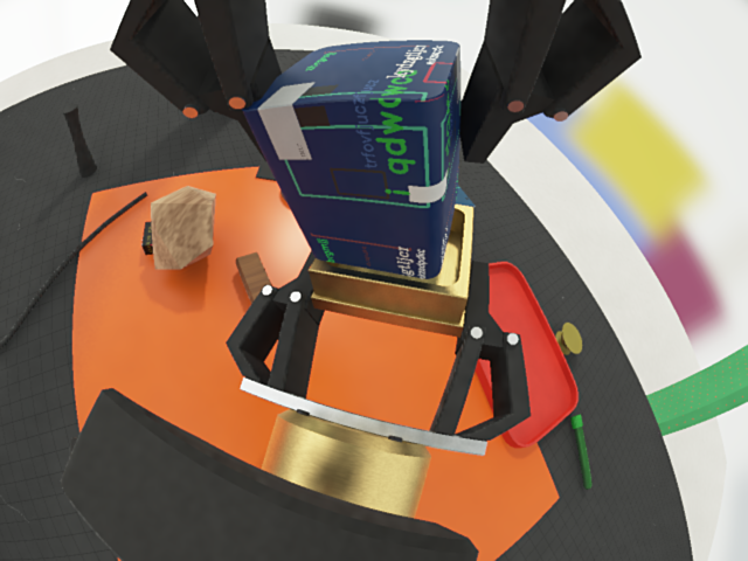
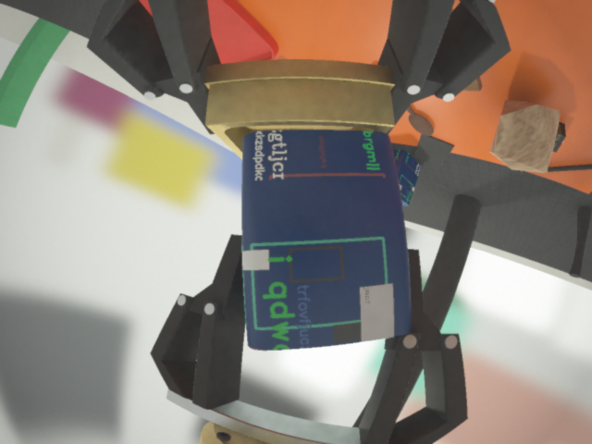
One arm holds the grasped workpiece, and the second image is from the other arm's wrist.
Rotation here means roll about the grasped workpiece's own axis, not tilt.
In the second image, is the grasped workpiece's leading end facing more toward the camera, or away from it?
away
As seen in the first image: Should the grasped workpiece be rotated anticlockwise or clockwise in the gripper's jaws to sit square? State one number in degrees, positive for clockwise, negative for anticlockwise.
-18
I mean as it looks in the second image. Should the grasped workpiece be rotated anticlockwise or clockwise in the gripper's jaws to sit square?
anticlockwise
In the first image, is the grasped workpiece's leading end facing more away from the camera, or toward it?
away
